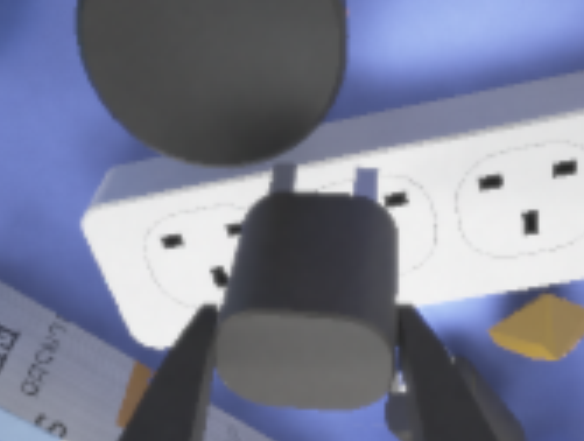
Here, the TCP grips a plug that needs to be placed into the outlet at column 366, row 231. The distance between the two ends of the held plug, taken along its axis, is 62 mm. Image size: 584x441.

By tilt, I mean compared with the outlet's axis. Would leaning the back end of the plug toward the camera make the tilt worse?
No
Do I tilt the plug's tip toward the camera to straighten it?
No.
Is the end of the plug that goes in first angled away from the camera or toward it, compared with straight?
toward
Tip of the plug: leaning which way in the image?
Right
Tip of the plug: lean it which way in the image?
Left
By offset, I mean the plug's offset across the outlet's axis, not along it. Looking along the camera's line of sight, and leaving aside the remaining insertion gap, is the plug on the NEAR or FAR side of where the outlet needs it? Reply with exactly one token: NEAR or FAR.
NEAR
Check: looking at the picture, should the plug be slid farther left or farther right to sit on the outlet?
Farther right
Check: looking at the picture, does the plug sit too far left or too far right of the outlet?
Too far left
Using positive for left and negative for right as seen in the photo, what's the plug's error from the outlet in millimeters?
+12 mm
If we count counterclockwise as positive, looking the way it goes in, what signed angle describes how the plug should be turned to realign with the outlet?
13°
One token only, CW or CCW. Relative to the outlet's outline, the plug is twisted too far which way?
CW
